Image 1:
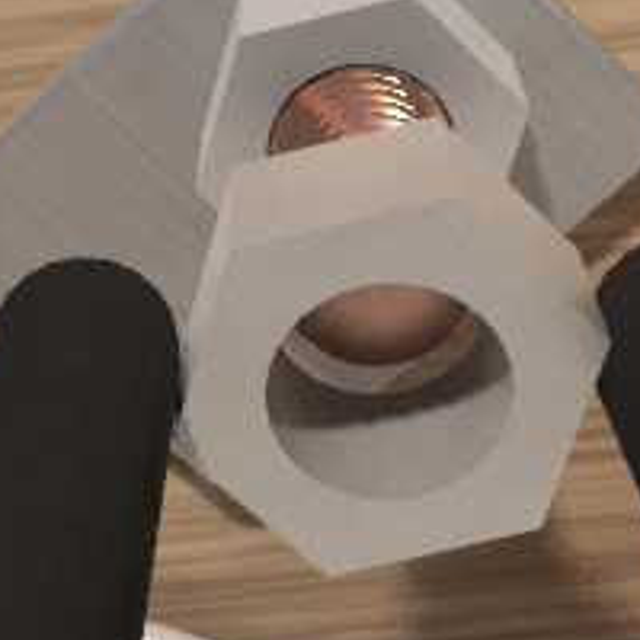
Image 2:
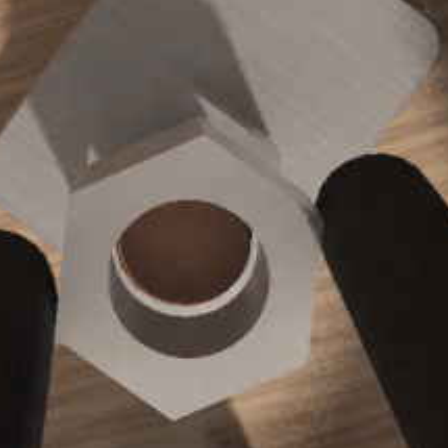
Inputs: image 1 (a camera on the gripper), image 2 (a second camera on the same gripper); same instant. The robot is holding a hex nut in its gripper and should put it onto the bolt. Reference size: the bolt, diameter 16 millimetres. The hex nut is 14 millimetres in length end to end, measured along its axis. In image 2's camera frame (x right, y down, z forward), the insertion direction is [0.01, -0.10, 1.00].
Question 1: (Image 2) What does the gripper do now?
It's lined up and straight, so slide it straight on.

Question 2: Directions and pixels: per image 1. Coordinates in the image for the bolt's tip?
(376, 279)

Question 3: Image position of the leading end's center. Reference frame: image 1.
(378, 296)

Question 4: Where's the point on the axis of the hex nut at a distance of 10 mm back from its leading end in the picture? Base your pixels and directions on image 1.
(386, 366)

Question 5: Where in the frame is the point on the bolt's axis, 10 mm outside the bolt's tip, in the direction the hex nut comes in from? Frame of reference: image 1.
(384, 348)

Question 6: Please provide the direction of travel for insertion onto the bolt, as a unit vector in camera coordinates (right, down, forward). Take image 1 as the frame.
[-0.02, -0.36, 0.93]

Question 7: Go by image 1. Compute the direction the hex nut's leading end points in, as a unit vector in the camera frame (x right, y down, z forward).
[-0.03, -0.35, 0.94]

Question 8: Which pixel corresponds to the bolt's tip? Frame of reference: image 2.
(184, 241)

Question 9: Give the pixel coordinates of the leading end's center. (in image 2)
(185, 245)

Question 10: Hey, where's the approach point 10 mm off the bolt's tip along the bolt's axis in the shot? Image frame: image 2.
(187, 264)

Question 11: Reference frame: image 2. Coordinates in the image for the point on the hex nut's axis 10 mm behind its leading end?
(187, 269)

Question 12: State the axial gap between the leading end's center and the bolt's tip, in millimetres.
2.4 mm

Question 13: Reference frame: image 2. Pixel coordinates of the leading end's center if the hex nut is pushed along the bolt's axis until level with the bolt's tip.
(184, 240)

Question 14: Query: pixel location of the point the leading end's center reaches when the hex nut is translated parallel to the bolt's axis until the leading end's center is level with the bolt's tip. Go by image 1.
(376, 280)
